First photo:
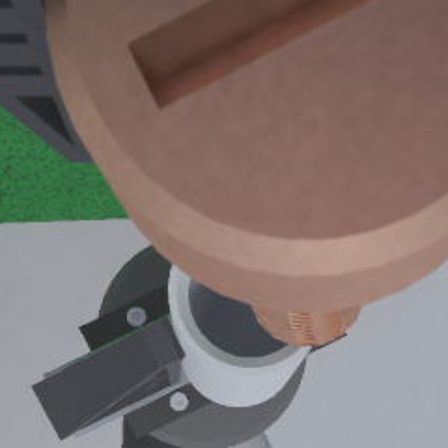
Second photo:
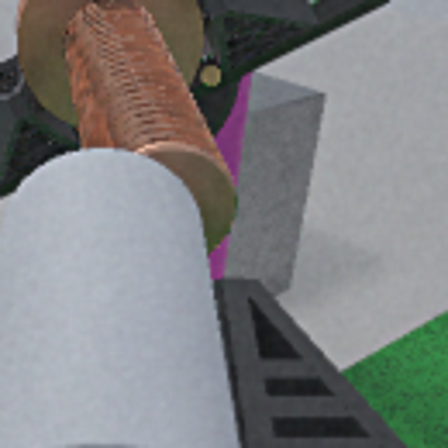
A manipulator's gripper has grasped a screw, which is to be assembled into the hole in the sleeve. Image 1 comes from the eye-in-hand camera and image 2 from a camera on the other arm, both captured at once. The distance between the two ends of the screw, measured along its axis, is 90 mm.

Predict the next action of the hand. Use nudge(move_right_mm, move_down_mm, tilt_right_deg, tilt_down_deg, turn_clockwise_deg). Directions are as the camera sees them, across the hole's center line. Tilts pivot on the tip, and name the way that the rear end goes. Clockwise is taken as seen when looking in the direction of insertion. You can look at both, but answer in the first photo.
nudge(-9.6, 0.7, 6, 0, 0)
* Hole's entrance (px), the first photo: (249, 293)
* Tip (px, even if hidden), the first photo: (306, 289)
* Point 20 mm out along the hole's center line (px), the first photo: (256, 263)
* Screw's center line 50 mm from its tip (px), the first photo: (307, 187)
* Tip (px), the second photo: (168, 212)
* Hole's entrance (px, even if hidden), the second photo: (102, 239)
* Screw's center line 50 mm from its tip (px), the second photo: (125, 85)
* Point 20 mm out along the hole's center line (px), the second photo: (102, 170)
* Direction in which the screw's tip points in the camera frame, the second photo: [0.10, 0.55, -0.83]
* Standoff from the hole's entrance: 1 mm
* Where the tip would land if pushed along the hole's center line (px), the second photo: (168, 216)
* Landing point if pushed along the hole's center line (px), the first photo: (305, 290)
